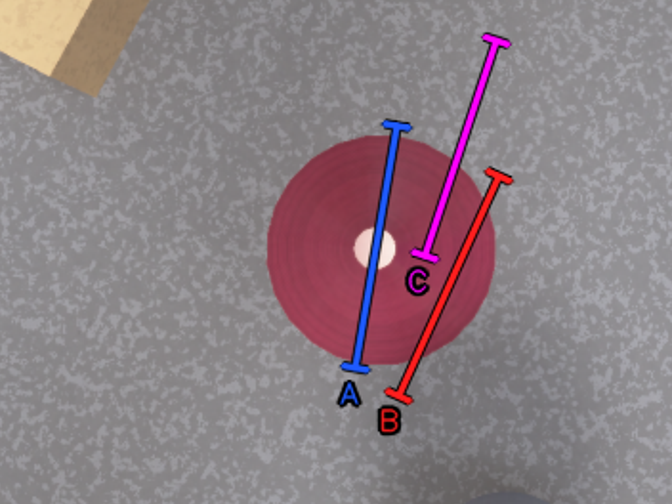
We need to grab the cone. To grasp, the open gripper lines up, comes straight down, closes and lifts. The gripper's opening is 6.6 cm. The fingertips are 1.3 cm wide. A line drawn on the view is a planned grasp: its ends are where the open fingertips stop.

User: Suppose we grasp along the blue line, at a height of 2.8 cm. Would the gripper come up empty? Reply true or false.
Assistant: true
